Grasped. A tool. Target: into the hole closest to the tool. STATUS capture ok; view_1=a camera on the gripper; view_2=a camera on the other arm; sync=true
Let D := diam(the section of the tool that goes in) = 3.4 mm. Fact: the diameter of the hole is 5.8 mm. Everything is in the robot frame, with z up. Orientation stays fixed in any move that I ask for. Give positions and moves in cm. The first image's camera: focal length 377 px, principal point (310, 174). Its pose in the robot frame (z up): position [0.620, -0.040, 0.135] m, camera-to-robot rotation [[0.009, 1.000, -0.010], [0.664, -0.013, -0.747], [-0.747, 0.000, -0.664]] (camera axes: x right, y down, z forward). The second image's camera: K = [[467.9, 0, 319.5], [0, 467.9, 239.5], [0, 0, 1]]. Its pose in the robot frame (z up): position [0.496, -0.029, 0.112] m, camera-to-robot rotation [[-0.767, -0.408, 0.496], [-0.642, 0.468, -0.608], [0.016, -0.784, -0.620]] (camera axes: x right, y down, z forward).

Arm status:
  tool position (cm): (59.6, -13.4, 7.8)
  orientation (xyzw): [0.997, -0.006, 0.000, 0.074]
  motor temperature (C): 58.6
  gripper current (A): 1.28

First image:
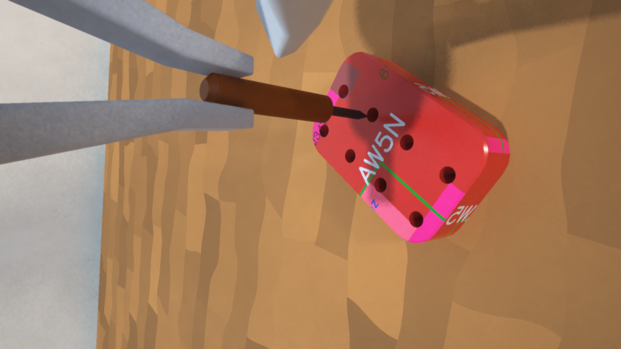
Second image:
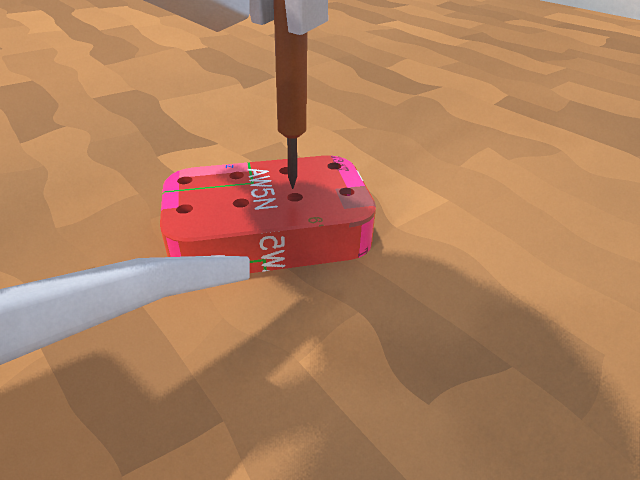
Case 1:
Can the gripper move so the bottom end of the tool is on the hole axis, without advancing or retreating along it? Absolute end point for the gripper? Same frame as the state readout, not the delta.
(59.5, -13.4, 7.8)
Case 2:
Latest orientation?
[0.997, -0.006, 0.000, 0.074]
